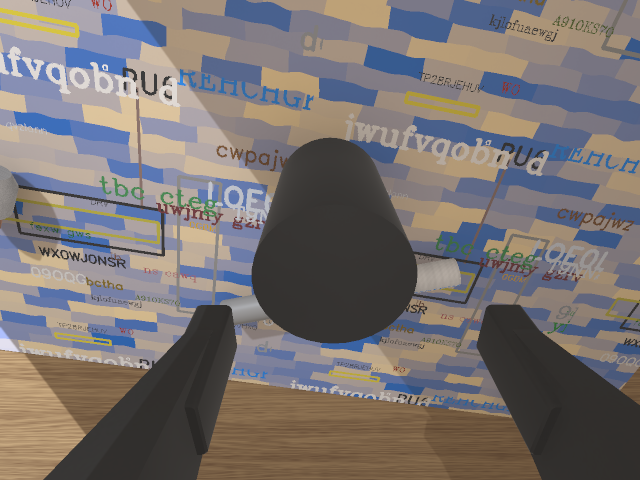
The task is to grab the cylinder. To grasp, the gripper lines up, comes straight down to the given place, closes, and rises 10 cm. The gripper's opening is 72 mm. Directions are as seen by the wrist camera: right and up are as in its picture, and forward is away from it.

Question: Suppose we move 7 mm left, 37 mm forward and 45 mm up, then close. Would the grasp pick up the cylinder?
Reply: Yes.

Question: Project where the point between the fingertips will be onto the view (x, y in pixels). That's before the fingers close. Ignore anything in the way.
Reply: [329, 189]
